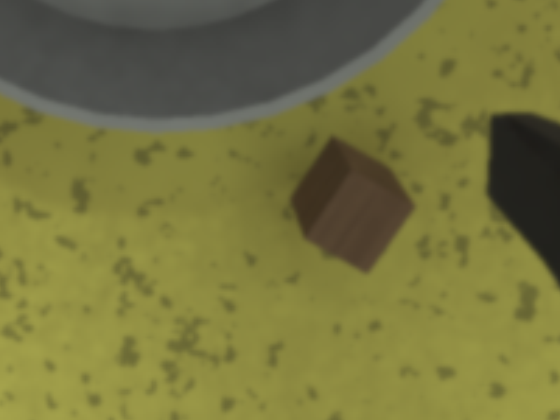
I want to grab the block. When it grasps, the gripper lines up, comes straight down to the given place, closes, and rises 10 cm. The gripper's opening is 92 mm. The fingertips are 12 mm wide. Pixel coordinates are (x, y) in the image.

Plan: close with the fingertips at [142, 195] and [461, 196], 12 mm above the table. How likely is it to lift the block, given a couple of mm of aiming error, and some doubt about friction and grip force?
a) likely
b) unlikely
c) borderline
a
